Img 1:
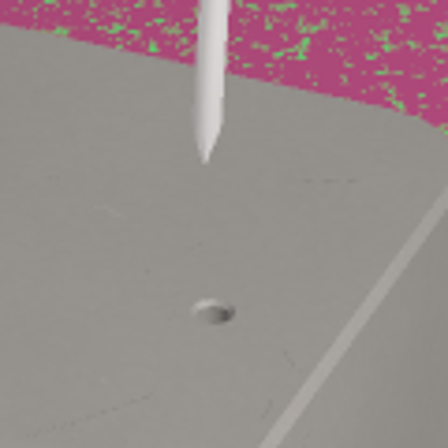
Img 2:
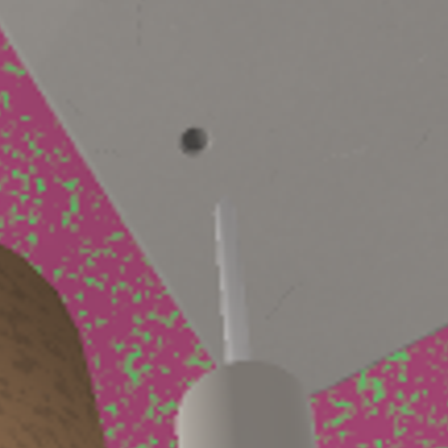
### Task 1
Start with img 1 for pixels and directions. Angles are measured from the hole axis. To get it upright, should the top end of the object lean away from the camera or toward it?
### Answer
away
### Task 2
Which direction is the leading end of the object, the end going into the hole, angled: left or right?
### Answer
left
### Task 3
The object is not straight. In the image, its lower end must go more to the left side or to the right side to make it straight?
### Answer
right
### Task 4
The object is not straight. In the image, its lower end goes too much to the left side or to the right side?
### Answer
left
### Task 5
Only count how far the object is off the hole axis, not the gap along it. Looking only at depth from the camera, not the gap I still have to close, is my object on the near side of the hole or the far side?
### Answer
It's on the far side.
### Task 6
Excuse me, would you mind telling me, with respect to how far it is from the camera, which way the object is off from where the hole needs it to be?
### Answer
Too far from the camera
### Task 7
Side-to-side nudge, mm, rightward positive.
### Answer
0.7 mm
